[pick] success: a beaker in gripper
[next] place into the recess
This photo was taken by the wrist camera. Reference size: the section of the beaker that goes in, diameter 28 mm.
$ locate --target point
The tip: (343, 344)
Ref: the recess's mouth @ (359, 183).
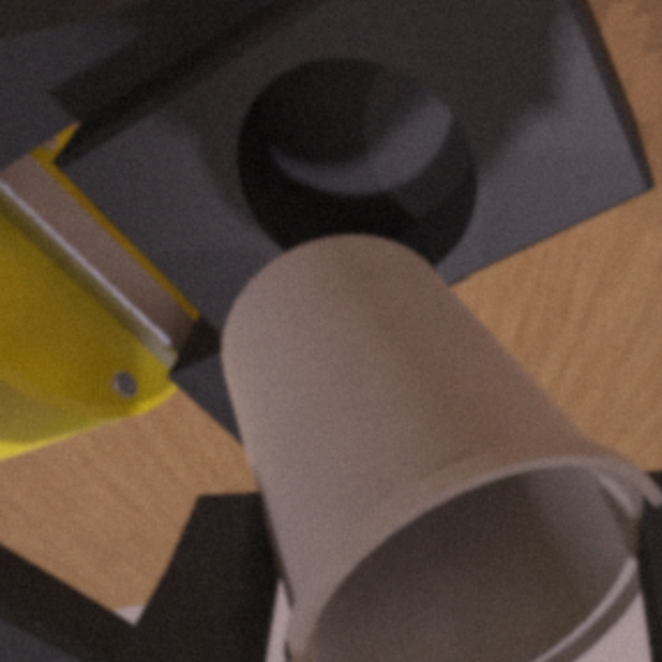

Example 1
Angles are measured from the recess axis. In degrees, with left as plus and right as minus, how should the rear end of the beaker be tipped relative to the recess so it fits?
+23°

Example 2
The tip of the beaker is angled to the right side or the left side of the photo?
It is angled to the left side.

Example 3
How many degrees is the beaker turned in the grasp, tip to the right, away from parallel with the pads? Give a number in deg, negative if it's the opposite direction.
-24

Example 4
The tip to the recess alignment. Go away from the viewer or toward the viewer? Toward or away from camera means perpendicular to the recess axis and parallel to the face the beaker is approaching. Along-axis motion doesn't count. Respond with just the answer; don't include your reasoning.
Toward

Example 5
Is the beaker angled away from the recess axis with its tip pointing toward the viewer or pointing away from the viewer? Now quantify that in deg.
8° away

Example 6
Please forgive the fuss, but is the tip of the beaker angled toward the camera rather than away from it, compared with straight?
No

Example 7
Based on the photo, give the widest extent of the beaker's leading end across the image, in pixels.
236

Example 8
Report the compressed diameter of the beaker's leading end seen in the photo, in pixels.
192

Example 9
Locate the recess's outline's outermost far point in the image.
(342, 281)

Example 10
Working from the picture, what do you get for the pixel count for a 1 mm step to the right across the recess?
7.7

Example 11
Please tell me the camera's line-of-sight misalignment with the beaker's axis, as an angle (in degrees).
38

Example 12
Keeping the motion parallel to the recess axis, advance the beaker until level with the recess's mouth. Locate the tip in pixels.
(363, 226)
